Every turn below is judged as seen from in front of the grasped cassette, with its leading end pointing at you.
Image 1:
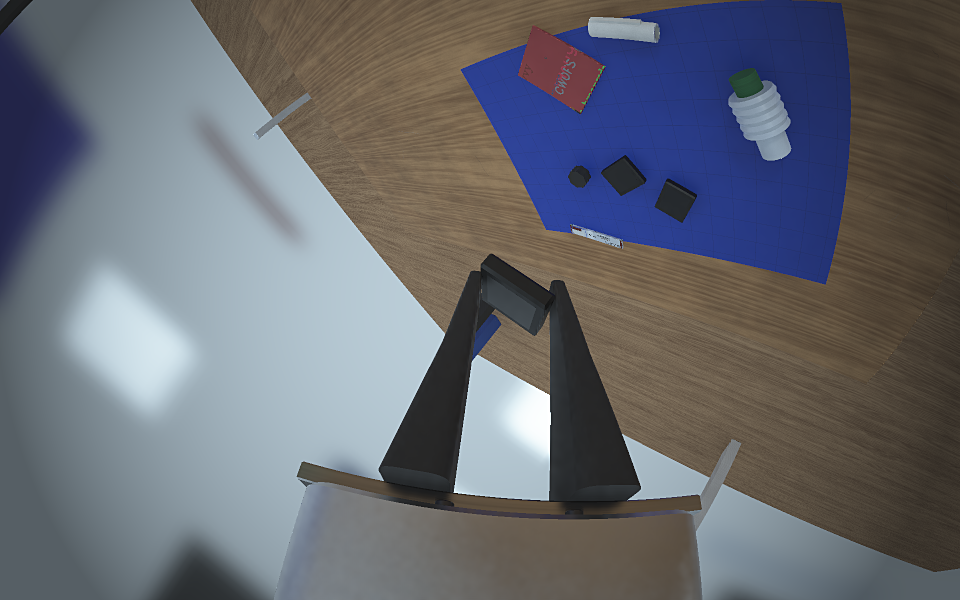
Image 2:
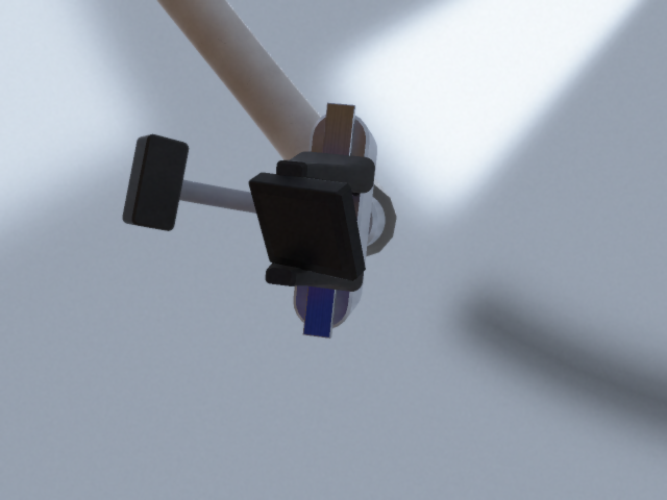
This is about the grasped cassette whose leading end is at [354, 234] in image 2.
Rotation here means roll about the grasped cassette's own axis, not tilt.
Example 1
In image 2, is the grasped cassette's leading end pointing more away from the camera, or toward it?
Toward

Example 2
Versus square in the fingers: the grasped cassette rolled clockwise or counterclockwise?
Counterclockwise

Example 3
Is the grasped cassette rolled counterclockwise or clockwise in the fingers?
Counterclockwise
